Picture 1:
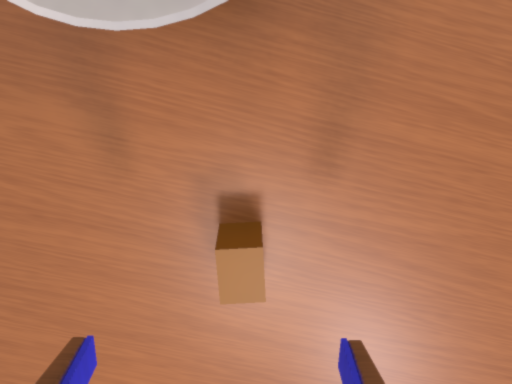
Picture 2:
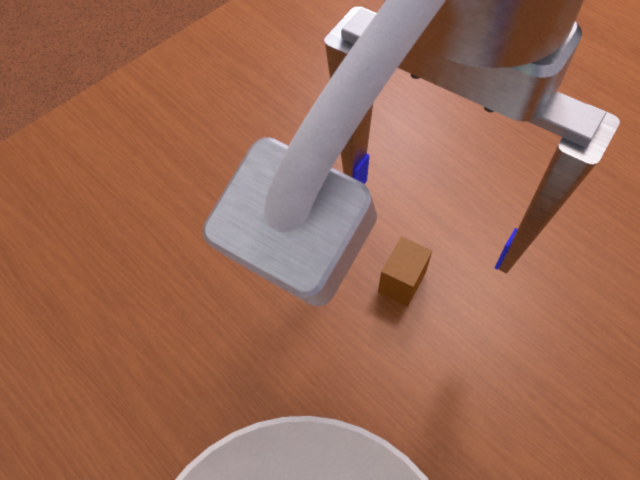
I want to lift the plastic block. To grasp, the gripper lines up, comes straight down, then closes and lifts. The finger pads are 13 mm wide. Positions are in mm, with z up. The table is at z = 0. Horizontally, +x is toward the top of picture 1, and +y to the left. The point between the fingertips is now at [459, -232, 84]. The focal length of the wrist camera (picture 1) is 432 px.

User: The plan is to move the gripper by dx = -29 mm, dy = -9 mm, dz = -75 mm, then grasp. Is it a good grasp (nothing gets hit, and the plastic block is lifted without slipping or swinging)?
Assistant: No.

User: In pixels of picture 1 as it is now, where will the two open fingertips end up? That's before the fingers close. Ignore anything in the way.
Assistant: [163, 298] and [324, 300]

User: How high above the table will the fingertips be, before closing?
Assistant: 9 mm
